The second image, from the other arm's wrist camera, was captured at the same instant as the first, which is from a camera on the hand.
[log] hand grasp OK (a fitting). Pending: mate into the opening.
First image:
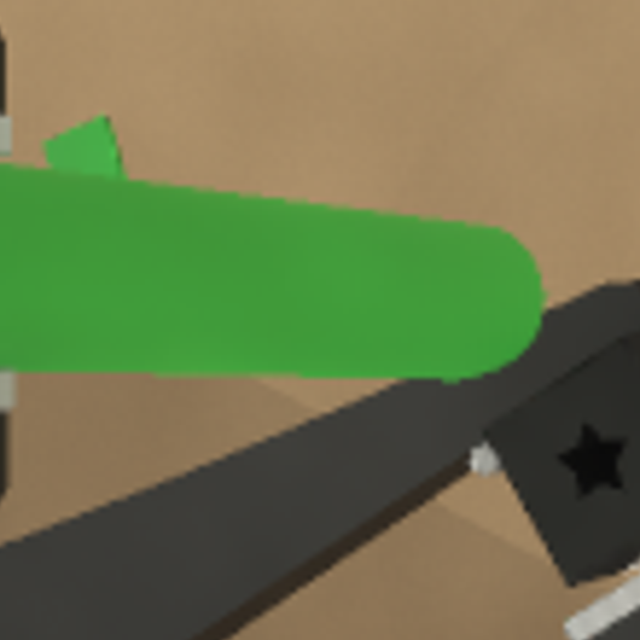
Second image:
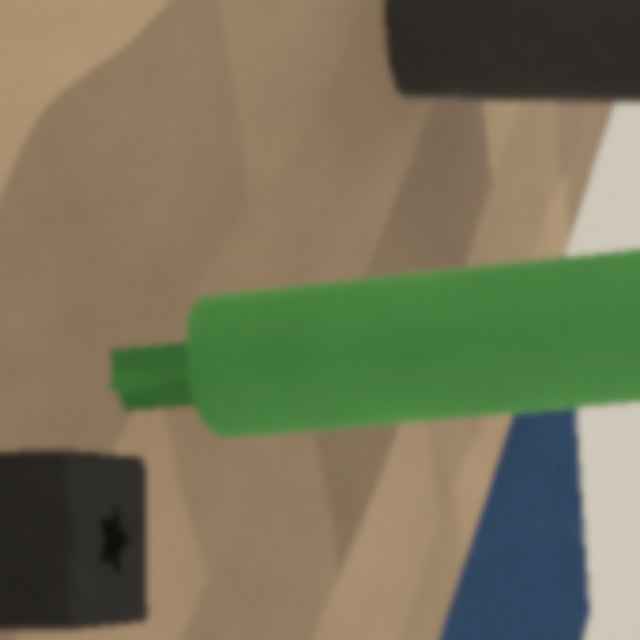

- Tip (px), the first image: x=519, y=305
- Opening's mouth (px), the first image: x=594, y=461
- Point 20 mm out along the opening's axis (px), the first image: x=439, y=488
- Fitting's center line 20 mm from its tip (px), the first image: x=345, y=293
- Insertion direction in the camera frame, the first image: [0.36, -0.03, 0.93]
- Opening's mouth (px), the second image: x=113, y=540
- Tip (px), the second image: x=120, y=377
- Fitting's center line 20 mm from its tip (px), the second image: x=432, y=346
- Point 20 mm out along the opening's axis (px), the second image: x=427, y=537
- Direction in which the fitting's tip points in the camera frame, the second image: [-0.96, 0.06, 0.27]
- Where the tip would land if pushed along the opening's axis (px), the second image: x=116, y=377
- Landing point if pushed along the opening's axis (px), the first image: x=521, y=305
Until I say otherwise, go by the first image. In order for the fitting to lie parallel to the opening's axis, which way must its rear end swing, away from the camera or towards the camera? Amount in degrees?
Towards, 1°
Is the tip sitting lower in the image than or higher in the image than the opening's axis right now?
Higher
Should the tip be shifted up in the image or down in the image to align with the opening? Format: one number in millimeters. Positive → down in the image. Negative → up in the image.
9
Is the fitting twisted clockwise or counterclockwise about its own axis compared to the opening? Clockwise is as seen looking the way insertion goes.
Clockwise
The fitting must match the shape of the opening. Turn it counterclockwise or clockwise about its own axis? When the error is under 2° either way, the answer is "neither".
Counterclockwise
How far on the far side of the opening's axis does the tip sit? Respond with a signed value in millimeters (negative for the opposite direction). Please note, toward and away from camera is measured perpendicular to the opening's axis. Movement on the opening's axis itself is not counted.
4
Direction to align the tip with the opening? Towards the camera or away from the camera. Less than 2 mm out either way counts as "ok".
Towards
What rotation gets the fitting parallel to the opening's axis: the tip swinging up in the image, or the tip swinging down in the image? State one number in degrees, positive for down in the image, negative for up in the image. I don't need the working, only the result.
-3
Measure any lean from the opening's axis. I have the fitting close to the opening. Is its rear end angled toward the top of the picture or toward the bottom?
Top
